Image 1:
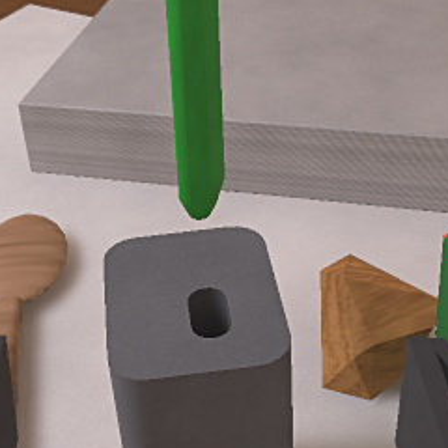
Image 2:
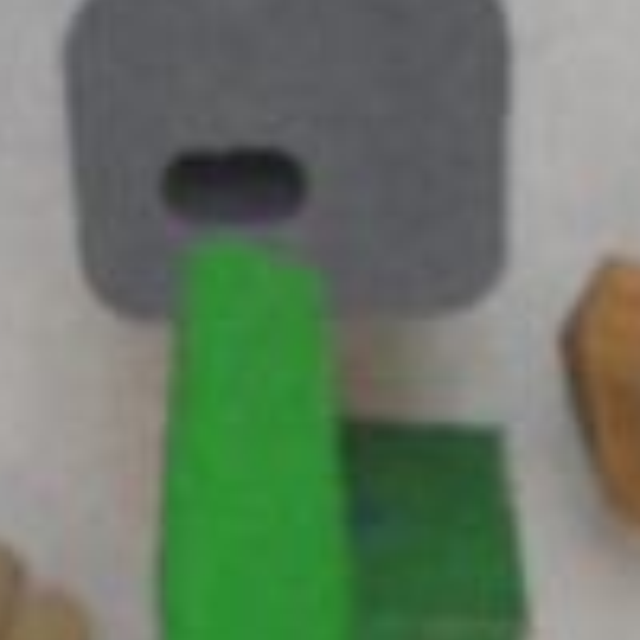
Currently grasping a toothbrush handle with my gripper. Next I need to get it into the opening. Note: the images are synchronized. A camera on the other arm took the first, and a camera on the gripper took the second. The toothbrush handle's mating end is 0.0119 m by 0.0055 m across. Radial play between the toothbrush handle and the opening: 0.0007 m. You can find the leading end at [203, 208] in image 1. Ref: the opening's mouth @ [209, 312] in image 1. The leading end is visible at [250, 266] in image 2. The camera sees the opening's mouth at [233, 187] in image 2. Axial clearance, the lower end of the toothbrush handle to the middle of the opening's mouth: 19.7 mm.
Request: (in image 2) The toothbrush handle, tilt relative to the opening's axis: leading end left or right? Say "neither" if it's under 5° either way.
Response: neither
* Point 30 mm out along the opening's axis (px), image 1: [196, 164]
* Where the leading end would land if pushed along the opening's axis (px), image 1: [210, 301]
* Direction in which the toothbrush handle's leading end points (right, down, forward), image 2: [0.01, -0.48, 0.87]
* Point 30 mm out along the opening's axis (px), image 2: [207, 304]
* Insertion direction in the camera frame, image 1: [0.07, 0.82, 0.56]
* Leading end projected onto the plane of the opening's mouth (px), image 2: [263, 192]
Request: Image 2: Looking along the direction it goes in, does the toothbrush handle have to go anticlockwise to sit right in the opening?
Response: Yes
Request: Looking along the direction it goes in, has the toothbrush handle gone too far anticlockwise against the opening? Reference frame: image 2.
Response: No
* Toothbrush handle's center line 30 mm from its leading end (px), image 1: [194, 33]
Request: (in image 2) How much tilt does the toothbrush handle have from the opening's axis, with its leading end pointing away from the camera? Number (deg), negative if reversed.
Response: -1
